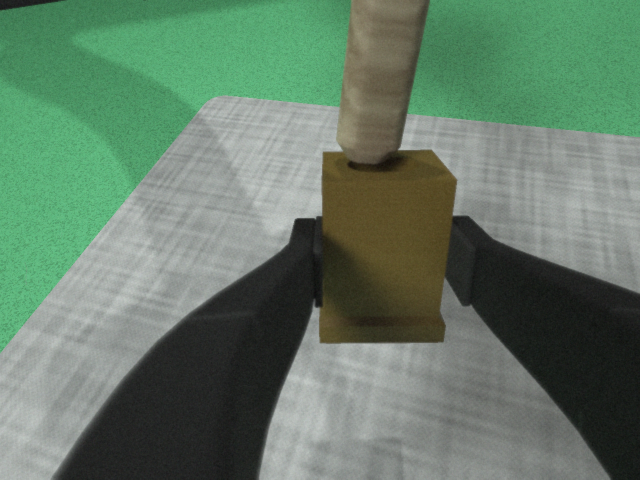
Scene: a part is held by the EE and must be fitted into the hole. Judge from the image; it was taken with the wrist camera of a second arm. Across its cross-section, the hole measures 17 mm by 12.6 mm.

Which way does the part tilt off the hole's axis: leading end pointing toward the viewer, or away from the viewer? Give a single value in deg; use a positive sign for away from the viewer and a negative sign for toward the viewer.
+5
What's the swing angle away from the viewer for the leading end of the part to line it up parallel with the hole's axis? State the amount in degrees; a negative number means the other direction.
-5
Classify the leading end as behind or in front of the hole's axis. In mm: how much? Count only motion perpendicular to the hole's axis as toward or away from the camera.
behind, 2.3 mm
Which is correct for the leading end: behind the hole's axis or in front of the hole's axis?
behind
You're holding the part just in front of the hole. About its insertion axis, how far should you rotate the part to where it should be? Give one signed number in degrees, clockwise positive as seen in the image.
+4°
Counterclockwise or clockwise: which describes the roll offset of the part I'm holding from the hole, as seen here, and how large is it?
Counterclockwise, 4°.
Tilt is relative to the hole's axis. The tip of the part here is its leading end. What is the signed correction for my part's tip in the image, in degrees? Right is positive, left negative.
7°
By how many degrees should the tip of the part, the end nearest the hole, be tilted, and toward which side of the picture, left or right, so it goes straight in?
7° to the right
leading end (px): [365, 158]
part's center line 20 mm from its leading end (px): [379, 72]
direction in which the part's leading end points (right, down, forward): [-0.09, 0.84, 0.54]
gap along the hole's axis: 0.8 mm
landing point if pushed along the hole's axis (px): [365, 161]
